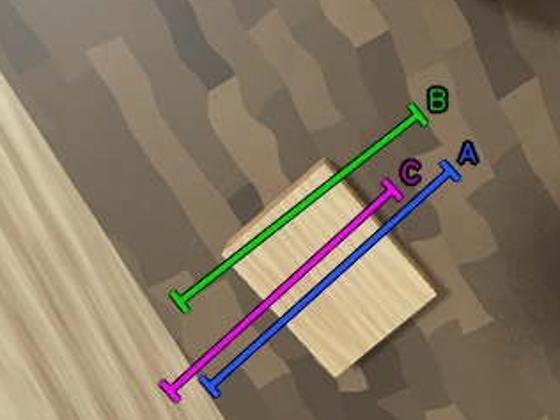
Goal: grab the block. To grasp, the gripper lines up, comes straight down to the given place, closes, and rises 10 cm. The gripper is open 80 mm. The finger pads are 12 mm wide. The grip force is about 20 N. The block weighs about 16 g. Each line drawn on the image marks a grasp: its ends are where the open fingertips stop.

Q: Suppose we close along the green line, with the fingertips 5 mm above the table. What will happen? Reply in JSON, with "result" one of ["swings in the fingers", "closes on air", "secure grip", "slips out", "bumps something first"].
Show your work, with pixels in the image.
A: Open fingertips: (179, 301) and (417, 114)
Way in: clear.
The fingers overlap it by 13 mm from their tips.
Width at the pads: 34 mm
Once gripped, the pads press on it head-on.
Weight: about 16 g
Center of mass: (329, 266), 19 mm horizontally from the middle of where it's gripped
The pads can hold that.
Answer: {"result": "secure grip"}
